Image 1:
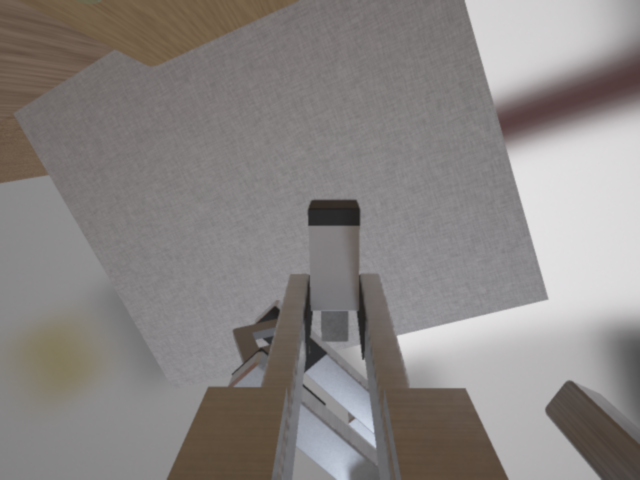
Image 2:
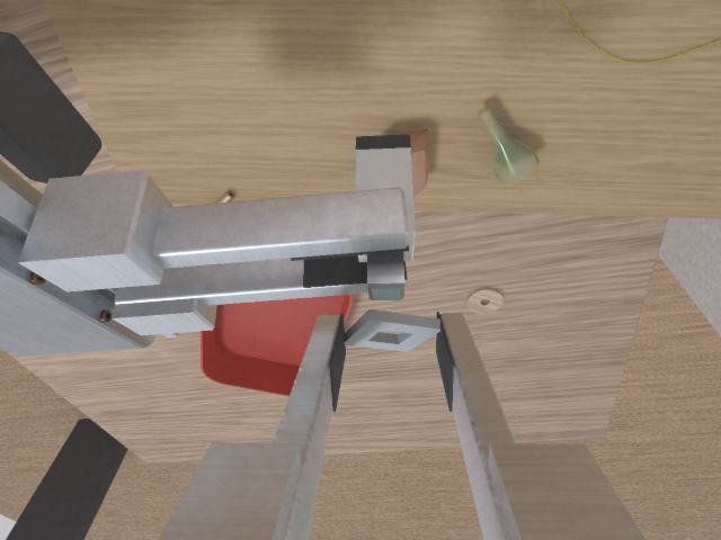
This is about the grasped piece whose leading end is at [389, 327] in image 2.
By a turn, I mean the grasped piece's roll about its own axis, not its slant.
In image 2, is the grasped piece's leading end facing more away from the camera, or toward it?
away
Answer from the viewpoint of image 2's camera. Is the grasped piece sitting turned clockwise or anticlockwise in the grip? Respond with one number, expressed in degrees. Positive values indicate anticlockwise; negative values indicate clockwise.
-25
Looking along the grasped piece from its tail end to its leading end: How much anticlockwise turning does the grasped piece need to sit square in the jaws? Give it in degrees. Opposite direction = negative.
25
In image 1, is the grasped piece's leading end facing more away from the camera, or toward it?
toward
